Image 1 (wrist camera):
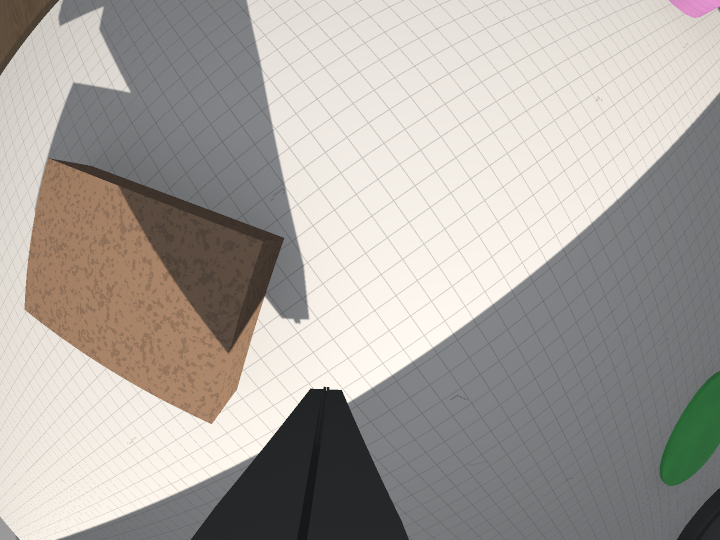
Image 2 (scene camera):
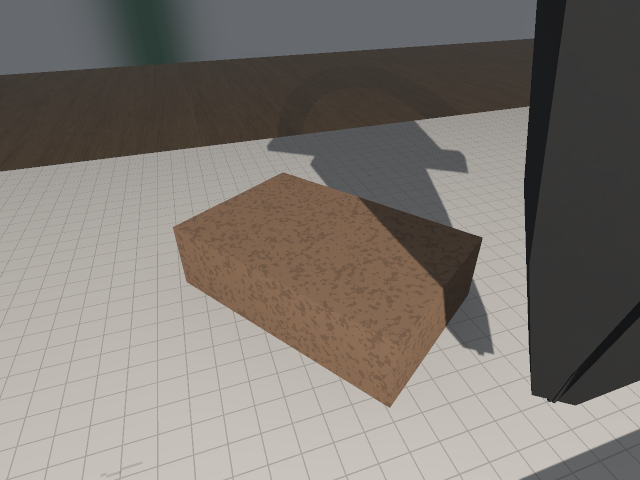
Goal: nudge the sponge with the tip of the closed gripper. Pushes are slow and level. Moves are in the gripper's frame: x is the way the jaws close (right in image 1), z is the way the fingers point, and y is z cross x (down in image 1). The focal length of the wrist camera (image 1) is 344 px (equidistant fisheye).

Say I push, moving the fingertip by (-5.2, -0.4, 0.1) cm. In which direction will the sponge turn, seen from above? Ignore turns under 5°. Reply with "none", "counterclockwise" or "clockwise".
clockwise
